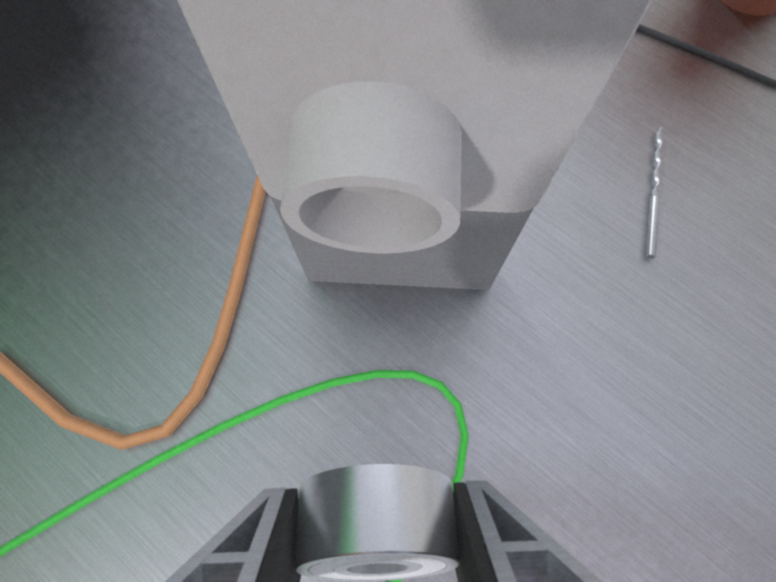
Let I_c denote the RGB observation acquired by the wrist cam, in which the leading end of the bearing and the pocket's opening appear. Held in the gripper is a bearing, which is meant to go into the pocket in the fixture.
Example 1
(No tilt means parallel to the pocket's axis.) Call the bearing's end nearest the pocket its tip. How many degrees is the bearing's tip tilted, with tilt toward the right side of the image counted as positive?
-4°

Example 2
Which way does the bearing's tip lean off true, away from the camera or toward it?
Away

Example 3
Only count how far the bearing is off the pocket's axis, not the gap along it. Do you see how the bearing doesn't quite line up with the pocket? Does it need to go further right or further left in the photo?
It needs to go further left.

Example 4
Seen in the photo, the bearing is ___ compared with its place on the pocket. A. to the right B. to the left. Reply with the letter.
A

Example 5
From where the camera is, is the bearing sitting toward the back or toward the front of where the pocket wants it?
back

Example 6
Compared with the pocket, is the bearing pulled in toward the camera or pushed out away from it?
Pushed out

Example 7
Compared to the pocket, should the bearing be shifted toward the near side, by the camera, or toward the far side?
Toward the near side, 5.5 mm.
